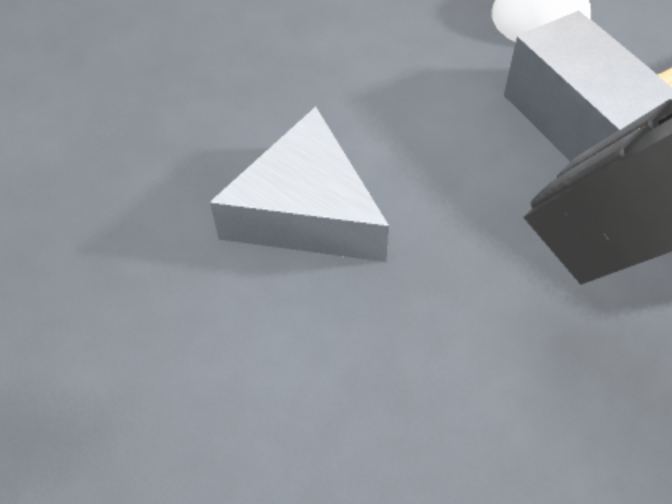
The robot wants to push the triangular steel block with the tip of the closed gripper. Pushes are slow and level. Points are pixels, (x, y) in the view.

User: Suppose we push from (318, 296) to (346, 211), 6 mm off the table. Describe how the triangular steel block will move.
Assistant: It slides, and turns counterclockwise by about 50° (seen from above).
